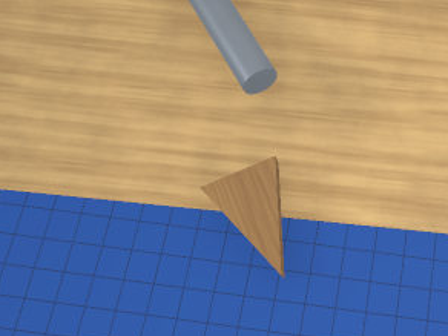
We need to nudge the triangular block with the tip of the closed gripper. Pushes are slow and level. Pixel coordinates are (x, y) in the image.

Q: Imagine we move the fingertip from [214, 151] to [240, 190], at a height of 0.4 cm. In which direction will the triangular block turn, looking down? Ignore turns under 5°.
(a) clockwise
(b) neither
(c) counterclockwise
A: b
